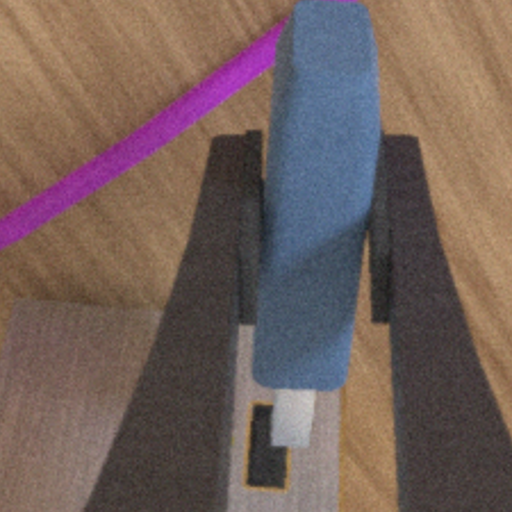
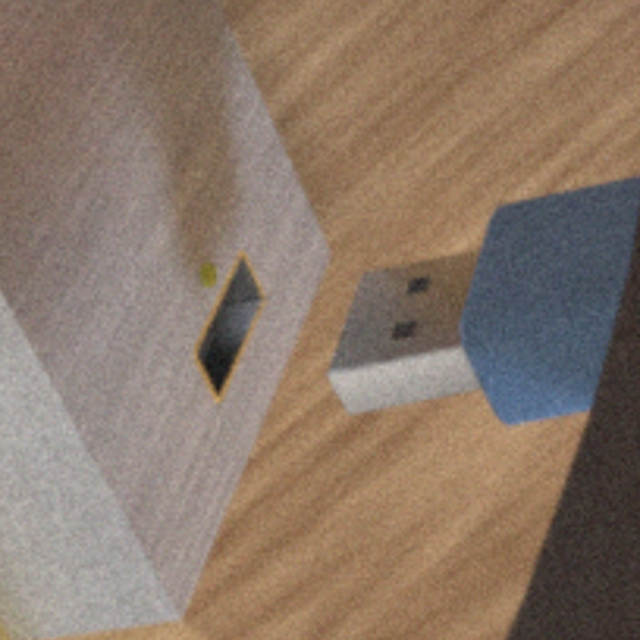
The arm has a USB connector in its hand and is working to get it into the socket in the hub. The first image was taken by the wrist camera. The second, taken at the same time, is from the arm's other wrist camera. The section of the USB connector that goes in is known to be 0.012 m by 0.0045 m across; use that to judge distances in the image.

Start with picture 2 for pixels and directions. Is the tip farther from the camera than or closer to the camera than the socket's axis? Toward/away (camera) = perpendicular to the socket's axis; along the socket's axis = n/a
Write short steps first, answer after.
Picture 2: tip at (354, 342), socket at (230, 325)
Picture 1: tip at (292, 405), socket at (268, 445)
Let g be the gap along the axis, d the offset away from picture 2's camera, and s the offset downward in picture 2
s ≈ 2.9 mm
In picture 2 it looks 9.0 mm out along the axis: 0.9 g + 0.44 d = 9.0
In picture 1 it looks 2.0 mm across the axis (right is positive): 0.54 d + 0.84 s = 2.0
Solving: g = 10.4 mm, d = -0.8 mm
=> Closer
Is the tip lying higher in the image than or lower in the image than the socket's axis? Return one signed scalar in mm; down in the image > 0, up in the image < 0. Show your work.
Tip at (354, 342), socket at (230, 325)
Gap along the axis ≈ 10.5 mm
Pushed straight in, it lands at (229, 362)
Its miss has a component of 36.8 px down in the image
Scale that way ≈ 12.72 px/mm
Offset = 36.8 / 12.72 = 2.9 mm
=> +2.9
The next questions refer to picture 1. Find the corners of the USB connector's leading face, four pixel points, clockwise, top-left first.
(274, 364), (311, 366), (310, 448), (271, 447)
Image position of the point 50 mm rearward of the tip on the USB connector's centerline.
(328, 65)
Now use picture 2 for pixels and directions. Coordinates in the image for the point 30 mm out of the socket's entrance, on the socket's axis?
(591, 267)
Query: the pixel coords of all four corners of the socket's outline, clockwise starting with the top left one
(242, 254), (262, 298), (217, 399), (195, 354)
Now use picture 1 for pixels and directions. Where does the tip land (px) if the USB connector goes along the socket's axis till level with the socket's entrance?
(281, 463)
